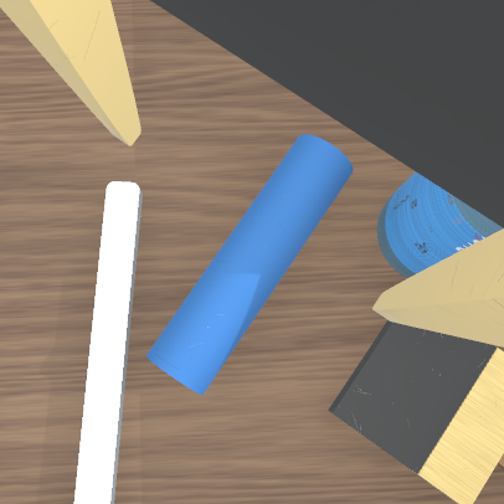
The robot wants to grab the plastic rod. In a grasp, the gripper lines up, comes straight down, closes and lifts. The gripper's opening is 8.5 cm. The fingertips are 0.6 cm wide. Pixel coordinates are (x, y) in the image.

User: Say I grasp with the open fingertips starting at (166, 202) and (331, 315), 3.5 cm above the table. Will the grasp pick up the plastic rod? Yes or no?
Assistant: No
